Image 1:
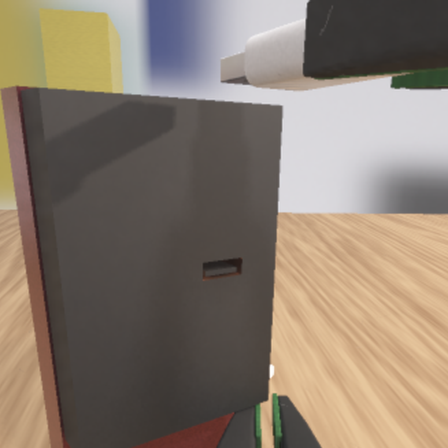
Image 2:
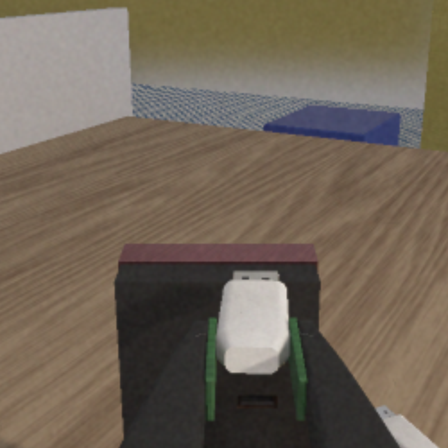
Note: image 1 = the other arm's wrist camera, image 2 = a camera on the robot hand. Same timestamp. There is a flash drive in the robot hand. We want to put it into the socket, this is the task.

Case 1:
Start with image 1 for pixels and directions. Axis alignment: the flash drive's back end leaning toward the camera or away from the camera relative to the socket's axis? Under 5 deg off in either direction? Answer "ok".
ok
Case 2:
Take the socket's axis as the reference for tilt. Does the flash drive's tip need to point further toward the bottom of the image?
No
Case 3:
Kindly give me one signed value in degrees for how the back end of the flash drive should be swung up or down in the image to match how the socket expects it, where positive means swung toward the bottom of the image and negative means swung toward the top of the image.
+3°
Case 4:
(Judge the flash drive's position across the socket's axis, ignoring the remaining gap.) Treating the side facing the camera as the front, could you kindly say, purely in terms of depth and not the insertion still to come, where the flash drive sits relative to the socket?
In front of it
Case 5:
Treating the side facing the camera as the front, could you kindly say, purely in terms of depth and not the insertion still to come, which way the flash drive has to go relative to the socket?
Toward the back
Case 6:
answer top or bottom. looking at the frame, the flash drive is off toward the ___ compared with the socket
top
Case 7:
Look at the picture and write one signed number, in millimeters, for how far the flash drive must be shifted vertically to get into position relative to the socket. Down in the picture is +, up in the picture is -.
+44.2 mm
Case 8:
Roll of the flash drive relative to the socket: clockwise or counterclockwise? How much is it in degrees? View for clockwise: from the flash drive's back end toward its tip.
0 deg
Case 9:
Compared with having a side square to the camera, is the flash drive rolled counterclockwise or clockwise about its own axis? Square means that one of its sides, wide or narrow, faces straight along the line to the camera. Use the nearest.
Clockwise
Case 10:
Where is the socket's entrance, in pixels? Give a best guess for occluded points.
(222, 268)
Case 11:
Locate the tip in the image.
(244, 73)
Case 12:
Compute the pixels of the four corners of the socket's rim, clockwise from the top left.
(202, 262), (242, 257), (241, 274), (202, 280)
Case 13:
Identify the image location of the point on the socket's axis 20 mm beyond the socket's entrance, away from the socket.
(270, 288)
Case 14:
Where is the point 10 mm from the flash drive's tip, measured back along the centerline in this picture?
(271, 66)
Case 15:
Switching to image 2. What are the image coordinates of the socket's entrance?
(257, 402)
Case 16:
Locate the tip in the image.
(255, 278)
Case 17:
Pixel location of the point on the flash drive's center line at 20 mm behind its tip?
(254, 307)
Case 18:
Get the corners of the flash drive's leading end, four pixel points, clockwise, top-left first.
(233, 270), (278, 271), (277, 287), (233, 286)
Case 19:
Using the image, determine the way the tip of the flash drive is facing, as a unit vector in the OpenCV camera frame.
[0.05, -0.29, 0.95]
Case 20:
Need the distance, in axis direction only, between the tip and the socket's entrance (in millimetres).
9.3 mm
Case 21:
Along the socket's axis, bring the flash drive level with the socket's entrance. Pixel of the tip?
(254, 265)
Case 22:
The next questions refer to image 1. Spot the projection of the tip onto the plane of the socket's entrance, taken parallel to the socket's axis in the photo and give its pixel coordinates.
(220, 75)
